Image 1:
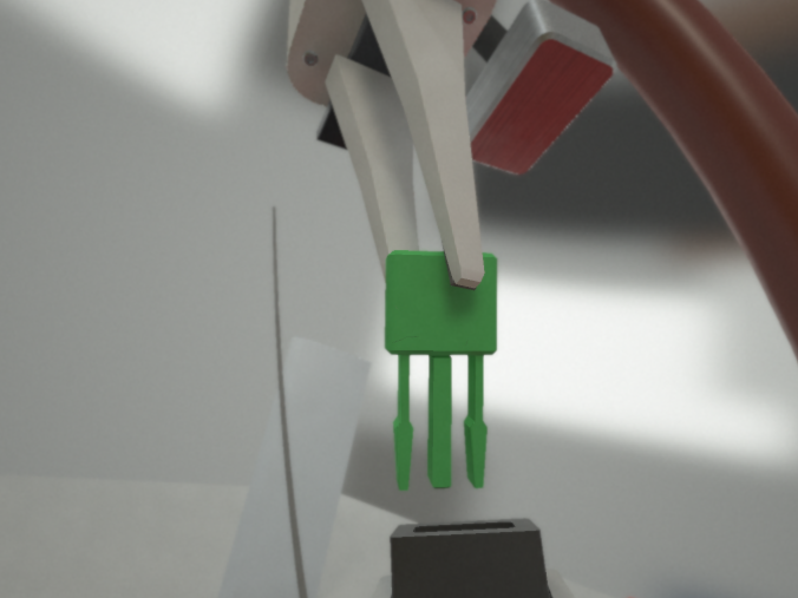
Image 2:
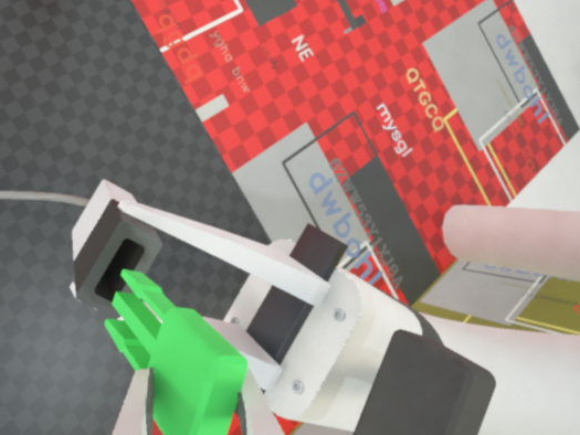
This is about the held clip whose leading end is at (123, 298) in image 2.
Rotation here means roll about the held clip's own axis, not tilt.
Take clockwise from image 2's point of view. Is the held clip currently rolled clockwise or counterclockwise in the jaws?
clockwise
